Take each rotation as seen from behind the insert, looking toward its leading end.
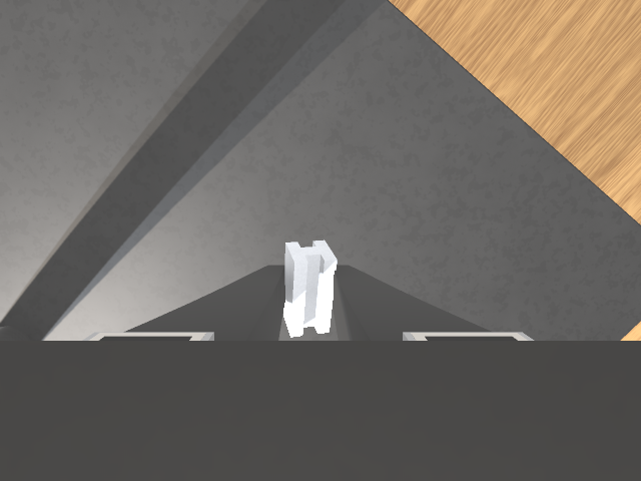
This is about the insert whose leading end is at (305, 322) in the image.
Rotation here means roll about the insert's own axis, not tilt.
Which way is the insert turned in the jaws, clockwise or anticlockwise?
anticlockwise
